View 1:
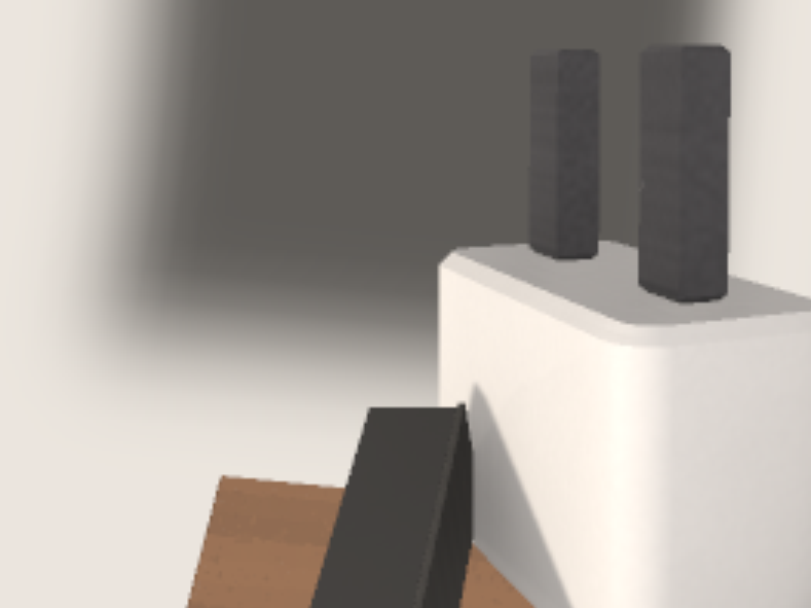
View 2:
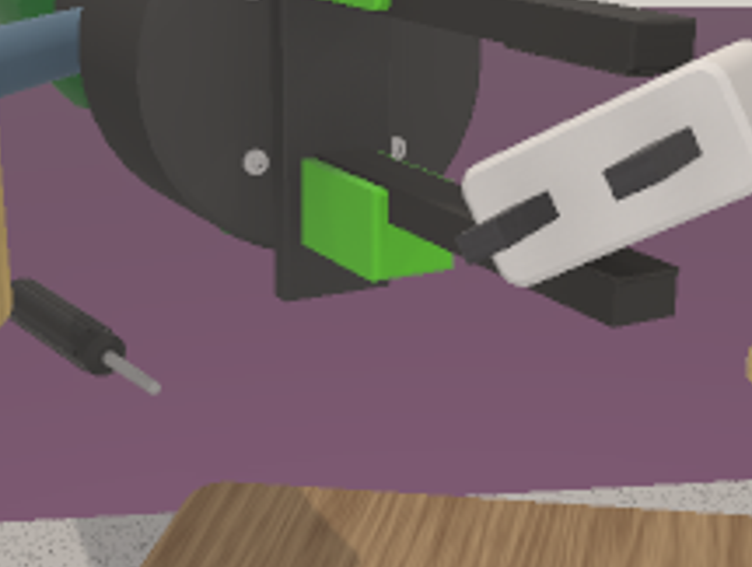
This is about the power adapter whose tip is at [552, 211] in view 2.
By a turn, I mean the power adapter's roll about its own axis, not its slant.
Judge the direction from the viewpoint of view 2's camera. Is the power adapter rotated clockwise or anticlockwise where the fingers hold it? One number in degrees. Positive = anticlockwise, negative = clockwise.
30
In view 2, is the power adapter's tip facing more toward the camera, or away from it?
Toward
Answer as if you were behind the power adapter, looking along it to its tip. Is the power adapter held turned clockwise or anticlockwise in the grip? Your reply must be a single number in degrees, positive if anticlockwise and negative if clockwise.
-30
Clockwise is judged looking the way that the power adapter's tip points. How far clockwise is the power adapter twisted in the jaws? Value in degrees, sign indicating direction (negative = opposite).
30
